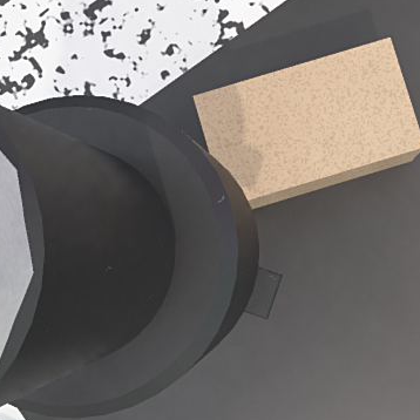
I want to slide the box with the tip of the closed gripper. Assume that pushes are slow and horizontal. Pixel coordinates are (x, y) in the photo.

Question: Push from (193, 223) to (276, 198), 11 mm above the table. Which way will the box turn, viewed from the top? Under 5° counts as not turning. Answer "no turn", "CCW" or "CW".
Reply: CCW

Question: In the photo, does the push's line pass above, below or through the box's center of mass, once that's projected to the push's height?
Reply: Below it

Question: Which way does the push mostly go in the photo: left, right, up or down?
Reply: right
